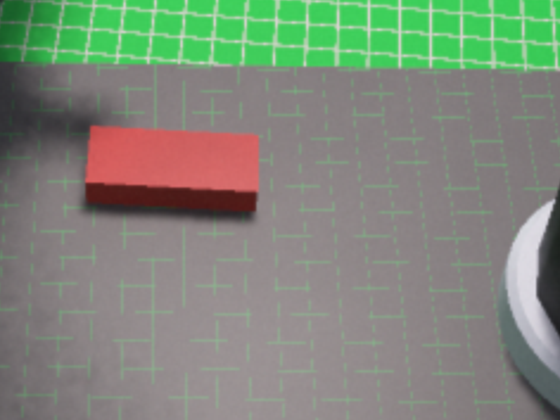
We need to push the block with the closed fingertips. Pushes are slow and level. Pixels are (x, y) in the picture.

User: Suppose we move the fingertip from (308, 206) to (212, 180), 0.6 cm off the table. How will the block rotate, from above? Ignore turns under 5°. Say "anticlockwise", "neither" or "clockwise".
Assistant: neither

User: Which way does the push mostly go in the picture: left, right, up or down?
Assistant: left
